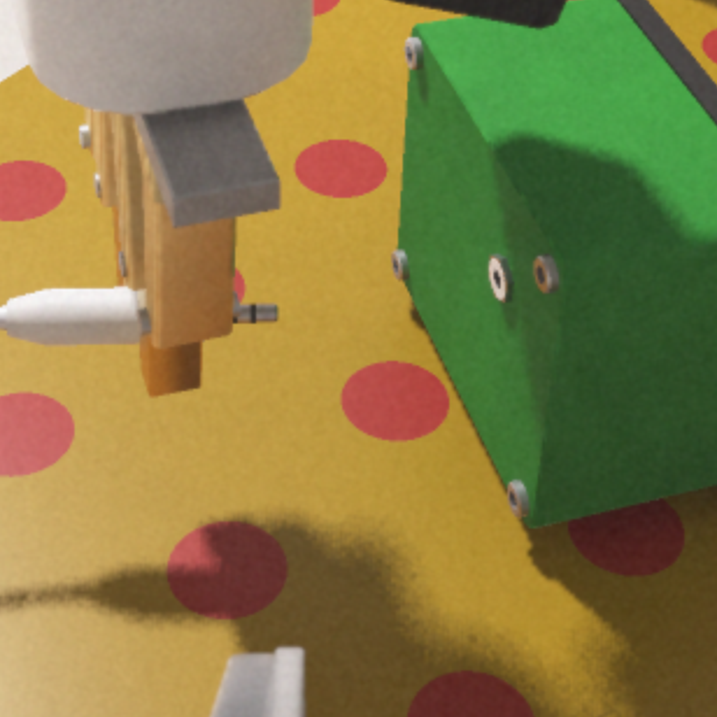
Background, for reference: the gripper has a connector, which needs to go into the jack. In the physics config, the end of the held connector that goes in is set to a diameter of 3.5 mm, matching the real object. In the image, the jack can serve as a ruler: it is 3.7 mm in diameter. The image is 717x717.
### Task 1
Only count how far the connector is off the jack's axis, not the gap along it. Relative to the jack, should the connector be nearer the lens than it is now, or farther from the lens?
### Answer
Nearer

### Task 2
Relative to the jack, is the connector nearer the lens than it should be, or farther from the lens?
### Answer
Farther

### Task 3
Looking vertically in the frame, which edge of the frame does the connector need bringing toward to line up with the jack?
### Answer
The bottom edge

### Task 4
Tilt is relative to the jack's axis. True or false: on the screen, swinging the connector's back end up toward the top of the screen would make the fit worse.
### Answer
True

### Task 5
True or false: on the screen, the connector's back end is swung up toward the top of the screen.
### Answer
True

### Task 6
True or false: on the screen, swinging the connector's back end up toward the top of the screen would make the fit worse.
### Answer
True

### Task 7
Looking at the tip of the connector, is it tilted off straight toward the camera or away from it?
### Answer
Toward

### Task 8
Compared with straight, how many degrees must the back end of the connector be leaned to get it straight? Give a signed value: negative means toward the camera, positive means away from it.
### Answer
-13°

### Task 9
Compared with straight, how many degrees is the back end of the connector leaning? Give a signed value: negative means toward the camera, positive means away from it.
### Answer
+13°
